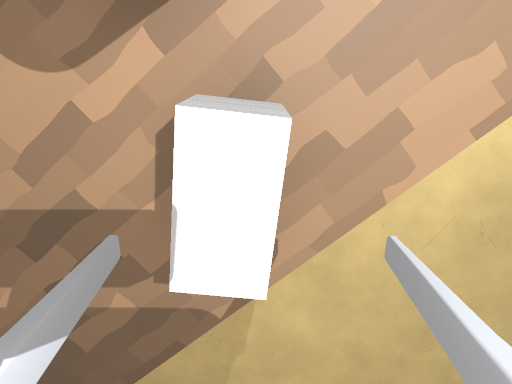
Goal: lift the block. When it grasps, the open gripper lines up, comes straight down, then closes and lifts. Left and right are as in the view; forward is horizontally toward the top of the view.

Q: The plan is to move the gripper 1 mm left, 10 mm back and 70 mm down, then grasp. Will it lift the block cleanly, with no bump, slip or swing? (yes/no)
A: yes
